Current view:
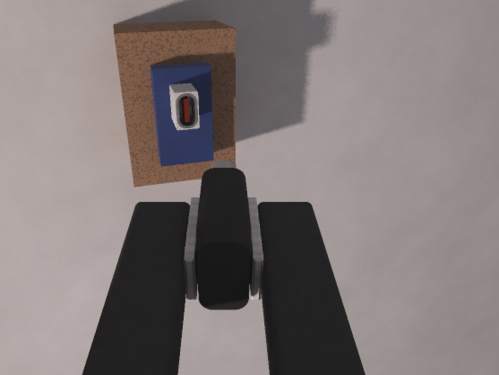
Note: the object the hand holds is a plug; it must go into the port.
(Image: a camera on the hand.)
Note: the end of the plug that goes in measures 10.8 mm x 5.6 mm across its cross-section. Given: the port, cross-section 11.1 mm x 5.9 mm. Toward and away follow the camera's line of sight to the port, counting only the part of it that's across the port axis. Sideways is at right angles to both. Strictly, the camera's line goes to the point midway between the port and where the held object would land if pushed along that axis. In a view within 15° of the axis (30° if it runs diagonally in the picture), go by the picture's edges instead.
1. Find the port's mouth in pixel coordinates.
[187, 111]
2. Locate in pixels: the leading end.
[223, 182]
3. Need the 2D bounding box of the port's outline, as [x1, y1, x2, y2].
[178, 96, 195, 125]
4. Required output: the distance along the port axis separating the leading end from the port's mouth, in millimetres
65.5 mm
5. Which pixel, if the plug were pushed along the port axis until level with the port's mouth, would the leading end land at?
[180, 104]
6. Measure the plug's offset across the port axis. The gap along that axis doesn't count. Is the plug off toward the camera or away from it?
toward
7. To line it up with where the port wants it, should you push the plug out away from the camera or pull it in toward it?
Push out
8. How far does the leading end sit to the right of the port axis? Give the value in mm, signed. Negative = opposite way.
-1.0
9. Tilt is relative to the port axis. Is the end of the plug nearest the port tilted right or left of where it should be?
right
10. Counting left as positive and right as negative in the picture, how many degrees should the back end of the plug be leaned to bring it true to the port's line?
-12.3°
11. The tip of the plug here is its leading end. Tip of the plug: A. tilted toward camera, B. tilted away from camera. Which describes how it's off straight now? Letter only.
B
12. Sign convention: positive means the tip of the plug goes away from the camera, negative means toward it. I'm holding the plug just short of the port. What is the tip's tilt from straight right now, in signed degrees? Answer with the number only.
6.4
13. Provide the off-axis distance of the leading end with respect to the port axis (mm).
3.6 mm
